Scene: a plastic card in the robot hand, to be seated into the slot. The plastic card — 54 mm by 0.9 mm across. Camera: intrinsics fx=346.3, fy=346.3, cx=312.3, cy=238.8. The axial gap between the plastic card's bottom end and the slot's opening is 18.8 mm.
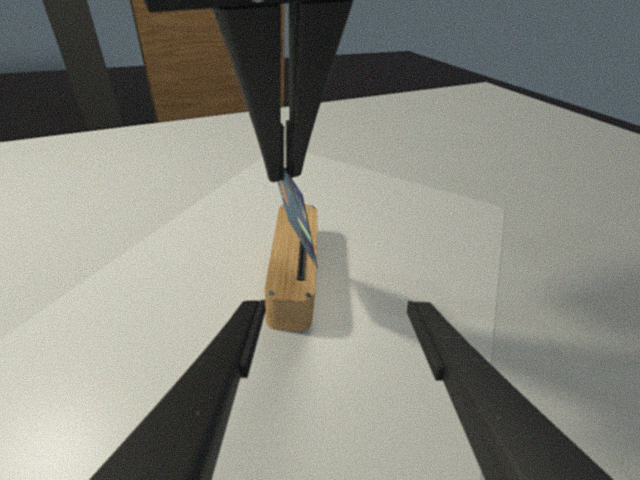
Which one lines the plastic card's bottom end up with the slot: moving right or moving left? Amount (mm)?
1 mm right
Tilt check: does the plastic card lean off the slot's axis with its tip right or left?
right
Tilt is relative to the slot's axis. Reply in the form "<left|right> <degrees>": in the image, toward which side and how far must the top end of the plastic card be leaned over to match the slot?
right 10
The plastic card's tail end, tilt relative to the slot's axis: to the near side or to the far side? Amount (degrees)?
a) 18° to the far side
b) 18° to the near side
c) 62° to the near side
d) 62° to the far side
b
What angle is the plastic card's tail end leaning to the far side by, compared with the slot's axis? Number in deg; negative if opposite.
-18
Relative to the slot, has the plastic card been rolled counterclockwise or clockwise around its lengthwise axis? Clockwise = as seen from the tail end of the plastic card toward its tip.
counterclockwise
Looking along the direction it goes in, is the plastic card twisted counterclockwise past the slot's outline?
Yes.
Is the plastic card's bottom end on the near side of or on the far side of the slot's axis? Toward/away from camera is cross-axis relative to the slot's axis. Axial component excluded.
near side
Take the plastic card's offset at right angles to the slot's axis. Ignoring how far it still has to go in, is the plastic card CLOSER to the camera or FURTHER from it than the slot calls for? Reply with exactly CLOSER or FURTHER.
CLOSER
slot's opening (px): (302, 253)
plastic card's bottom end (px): (302, 243)
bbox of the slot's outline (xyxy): [299, 234, 304, 275]
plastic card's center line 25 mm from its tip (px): (297, 225)
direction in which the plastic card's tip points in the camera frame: [0.11, 0.55, 0.83]
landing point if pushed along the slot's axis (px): (301, 260)
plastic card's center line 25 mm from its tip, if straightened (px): (303, 217)
